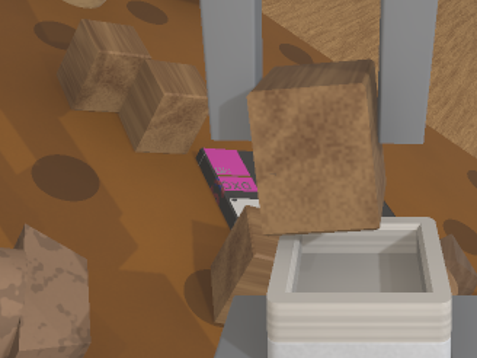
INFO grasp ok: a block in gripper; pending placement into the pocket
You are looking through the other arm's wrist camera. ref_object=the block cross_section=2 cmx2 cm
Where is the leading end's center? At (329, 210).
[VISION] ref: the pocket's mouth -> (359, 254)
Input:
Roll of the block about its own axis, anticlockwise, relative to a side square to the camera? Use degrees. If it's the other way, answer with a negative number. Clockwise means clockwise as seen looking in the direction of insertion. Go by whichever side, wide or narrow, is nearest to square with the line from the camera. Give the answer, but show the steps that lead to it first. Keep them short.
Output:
Across its leading end, its midline runs from (278, 213) to (380, 207)
Square to the camera, that would run from (277, 216) to (379, 203)
So it's rolled about 10° clockwise
Final answer: -10

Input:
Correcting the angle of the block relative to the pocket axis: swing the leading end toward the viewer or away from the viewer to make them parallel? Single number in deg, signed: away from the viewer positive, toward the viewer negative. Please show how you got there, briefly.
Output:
Leading end at (329, 210)
20 mm back along its center line: (317, 102)
If it were straight, that would be at (328, 103)
The difference has a component of 1.4 px away from the viewer
At about 1.7 px/mm, that's 1.4 / 1.7 = 0.8 mm
Its tail end leans asin(0.8 / 20) = 2° that way, so its leading end points toward the viewer
Final answer: 2

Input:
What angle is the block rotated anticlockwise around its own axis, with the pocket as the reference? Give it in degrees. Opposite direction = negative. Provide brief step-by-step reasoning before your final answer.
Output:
Across its leading end, its midline runs from (278, 213) to (380, 207)
Matched to the pocket, that would run from (278, 214) to (380, 205)
So it's rolled about 5° clockwise
Final answer: -5

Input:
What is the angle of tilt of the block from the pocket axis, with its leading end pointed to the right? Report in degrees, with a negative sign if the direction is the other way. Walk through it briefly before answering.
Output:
Leading end at (329, 210)
20 mm back along its center line: (317, 102)
If it were straight, that would be at (328, 103)
The difference has a component of 11.0 px to the left
At about 5.6 px/mm, that's 11.0 / 5.6 = 2.0 mm
Its tail end leans asin(2.0 / 20) = 6° that way, so its leading end points to the right
Final answer: 6

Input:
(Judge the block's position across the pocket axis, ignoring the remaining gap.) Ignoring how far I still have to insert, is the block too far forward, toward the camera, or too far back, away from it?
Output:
It's too far back.

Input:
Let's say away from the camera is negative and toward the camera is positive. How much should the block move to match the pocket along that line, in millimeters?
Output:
+9.7 mm

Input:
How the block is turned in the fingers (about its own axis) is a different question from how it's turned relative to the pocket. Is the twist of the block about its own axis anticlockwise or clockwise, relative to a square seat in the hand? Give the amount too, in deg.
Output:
clockwise, 5°
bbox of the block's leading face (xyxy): [267, 187, 383, 236]
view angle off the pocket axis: 61°
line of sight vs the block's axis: 67°
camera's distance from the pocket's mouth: 13.1 cm
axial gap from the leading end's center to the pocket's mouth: 3.5 mm
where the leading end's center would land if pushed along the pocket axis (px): (329, 228)
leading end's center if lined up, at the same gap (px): (359, 235)
